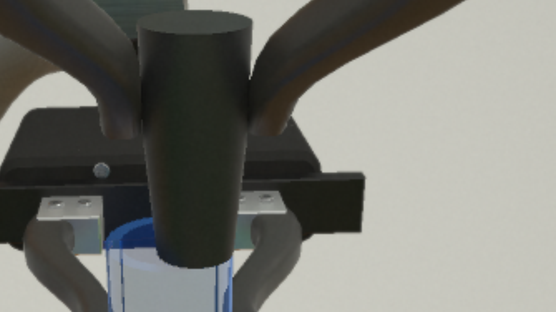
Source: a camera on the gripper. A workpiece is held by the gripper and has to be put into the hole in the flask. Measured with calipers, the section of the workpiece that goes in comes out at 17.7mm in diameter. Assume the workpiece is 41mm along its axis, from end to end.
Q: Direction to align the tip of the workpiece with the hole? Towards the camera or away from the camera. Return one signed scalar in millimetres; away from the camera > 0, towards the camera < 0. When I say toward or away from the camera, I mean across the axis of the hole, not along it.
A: 4.1

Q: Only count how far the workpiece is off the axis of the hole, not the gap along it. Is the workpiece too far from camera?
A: No

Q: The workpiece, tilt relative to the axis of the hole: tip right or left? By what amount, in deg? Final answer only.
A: 0 degrees

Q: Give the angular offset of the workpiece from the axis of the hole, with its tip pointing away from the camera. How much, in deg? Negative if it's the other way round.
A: 0
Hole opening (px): (169, 242)
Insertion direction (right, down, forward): [0.01, 0.89, 0.46]
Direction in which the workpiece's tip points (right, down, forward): [0.01, 0.89, 0.46]

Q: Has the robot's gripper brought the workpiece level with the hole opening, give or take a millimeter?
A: Yes
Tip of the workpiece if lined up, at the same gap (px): (169, 241)
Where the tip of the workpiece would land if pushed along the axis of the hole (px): (195, 251)
